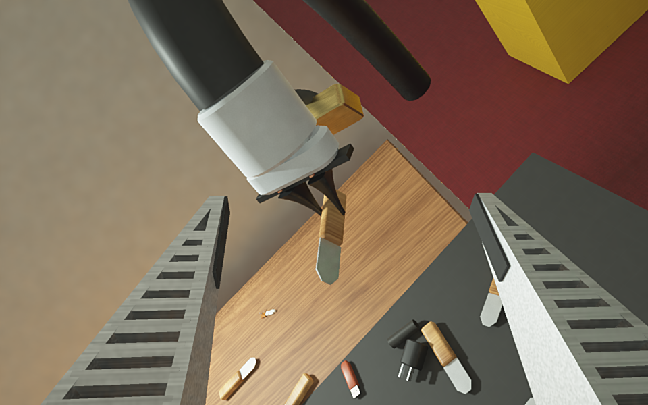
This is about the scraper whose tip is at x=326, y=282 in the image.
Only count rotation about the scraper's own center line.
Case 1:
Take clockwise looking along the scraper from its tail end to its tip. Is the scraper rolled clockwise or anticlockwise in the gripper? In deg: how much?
Clockwise, 17°
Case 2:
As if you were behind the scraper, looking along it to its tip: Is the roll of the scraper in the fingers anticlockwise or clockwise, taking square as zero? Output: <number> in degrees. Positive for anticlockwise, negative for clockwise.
-17
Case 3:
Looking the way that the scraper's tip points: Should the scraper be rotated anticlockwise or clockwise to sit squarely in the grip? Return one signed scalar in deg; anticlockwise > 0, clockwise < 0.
17
